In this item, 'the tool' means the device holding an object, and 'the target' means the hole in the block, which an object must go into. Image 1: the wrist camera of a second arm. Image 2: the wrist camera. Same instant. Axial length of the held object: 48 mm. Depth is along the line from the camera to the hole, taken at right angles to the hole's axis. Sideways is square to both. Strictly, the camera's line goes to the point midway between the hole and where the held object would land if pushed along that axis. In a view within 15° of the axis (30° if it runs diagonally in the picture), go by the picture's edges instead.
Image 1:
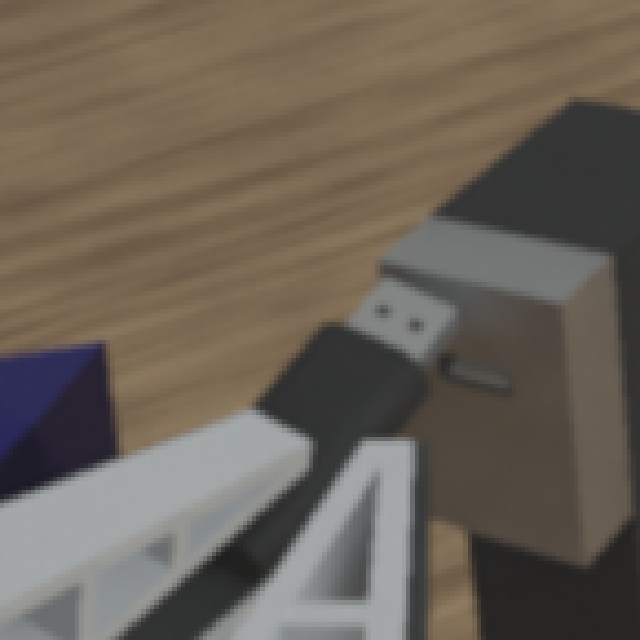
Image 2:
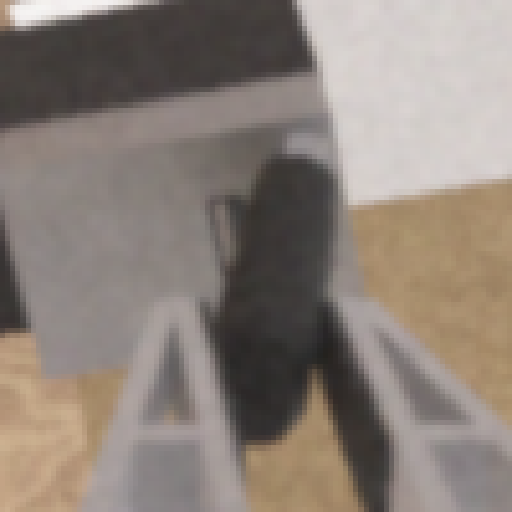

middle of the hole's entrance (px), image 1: (475, 374)
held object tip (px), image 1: (422, 302)
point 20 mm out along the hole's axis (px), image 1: (394, 449)
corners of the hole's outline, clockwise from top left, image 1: (436, 350), (511, 369), (514, 398), (440, 379)
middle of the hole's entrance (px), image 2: (232, 239)
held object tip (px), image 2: (305, 176)
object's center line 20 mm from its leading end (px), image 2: (287, 253)
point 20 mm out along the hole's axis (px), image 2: (245, 317)
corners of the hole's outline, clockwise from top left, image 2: (205, 199), (242, 192), (260, 278), (223, 285)
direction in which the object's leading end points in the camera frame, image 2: [0.27, -0.34, 0.90]
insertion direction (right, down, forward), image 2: [0.06, -0.32, 0.95]
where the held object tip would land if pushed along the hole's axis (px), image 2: (304, 174)
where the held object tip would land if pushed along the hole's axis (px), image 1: (425, 300)

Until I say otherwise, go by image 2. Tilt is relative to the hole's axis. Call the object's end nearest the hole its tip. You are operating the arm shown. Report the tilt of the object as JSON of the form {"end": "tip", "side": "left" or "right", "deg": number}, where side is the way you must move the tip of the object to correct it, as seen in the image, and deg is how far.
{"end": "tip", "side": "left", "deg": 12}

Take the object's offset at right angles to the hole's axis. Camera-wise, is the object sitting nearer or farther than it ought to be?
nearer

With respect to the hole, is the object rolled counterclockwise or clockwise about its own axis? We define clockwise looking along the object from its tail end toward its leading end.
clockwise

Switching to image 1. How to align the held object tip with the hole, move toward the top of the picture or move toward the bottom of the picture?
down

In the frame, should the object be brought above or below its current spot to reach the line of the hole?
Below
